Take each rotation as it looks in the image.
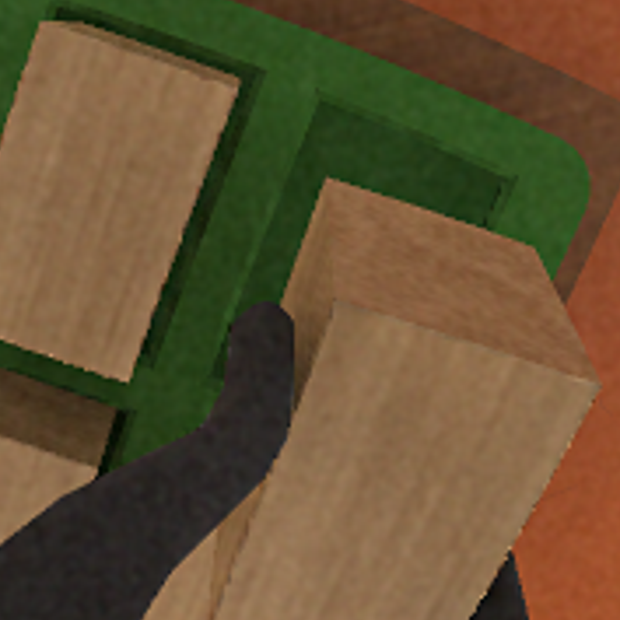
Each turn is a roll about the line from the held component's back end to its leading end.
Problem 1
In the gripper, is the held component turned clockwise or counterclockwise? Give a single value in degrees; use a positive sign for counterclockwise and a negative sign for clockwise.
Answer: 31
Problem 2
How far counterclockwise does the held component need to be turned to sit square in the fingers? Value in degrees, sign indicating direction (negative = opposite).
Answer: -31
